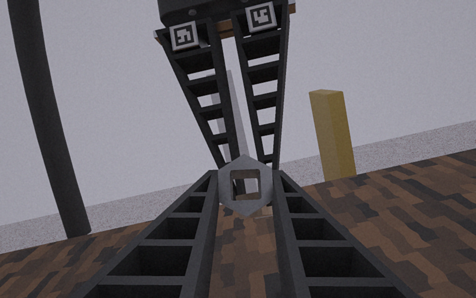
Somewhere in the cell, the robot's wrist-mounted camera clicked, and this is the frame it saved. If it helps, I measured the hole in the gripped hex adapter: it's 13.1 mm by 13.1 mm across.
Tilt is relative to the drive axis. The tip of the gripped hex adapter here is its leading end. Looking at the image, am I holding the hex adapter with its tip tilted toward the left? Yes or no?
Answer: Yes
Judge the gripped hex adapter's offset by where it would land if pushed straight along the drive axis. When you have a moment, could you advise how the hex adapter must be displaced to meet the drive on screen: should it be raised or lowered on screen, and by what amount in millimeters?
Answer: Lowered, 7 mm
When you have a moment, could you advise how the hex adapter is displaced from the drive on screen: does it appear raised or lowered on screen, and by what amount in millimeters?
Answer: Raised, 7 mm
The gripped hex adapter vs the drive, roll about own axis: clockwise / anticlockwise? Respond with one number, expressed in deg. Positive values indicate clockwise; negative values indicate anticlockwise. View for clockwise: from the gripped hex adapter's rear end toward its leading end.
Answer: 7
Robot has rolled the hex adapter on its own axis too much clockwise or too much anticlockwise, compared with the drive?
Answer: clockwise
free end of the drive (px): [249, 205]
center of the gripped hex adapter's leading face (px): [245, 191]
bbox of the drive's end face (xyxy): [235, 191, 262, 219]
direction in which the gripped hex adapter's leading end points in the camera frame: [0.01, 0.18, 0.98]
